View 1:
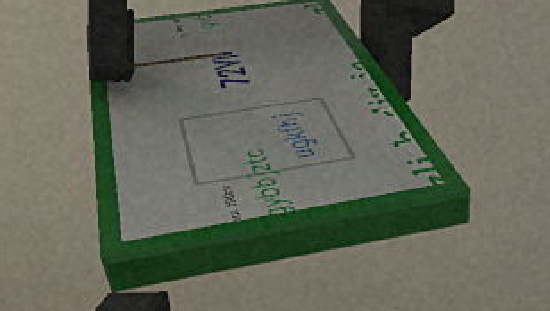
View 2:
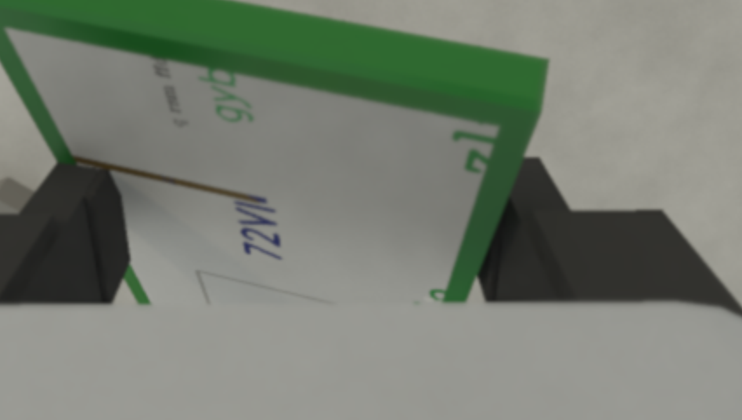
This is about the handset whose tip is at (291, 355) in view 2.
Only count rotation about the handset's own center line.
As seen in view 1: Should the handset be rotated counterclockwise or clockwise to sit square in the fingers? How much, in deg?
clockwise, 15°

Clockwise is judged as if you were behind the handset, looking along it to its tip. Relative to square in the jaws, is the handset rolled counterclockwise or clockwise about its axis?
clockwise

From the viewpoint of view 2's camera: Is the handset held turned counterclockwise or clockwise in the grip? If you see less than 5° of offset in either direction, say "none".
clockwise
